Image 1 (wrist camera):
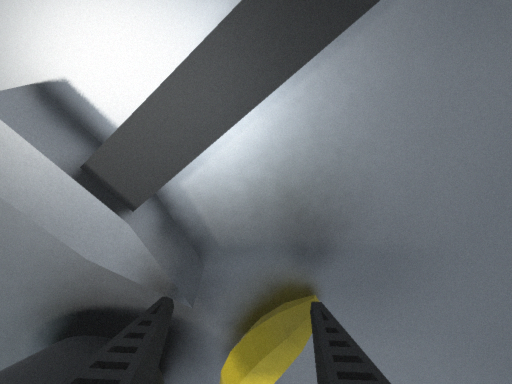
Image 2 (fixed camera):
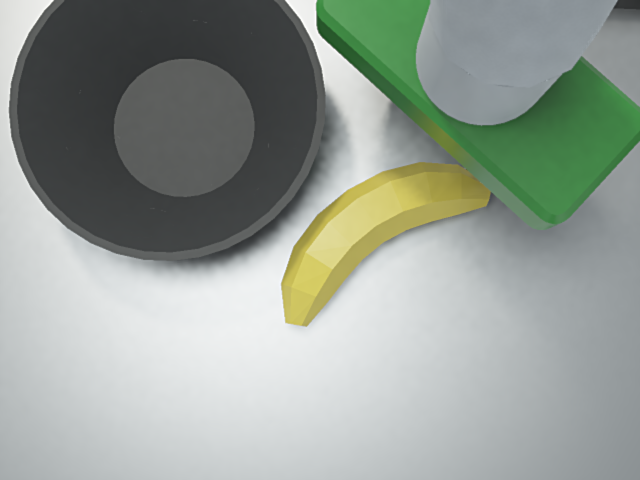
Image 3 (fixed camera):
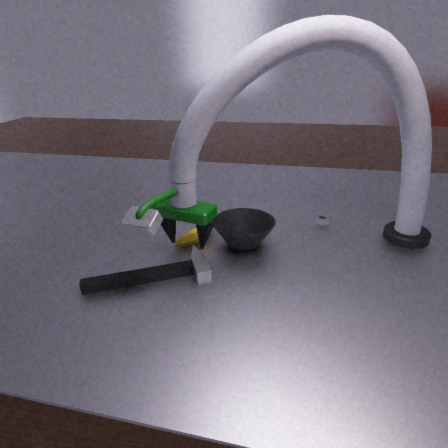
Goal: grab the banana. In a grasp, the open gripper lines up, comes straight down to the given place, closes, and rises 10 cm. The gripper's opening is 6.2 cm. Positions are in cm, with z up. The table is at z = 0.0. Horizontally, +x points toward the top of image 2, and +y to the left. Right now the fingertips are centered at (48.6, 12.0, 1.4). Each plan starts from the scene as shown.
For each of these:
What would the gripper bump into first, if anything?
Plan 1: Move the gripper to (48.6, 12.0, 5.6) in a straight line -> Nothing
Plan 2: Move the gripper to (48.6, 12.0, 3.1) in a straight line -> Nothing
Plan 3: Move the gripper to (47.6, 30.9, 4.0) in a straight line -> The banana
